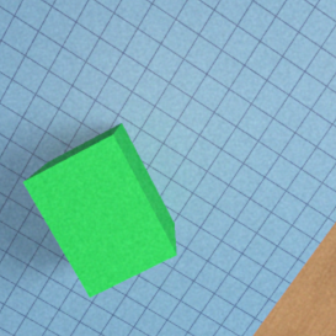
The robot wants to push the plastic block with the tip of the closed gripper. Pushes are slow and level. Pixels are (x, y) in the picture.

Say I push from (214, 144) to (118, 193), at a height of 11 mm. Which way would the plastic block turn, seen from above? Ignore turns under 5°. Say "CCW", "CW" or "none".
none
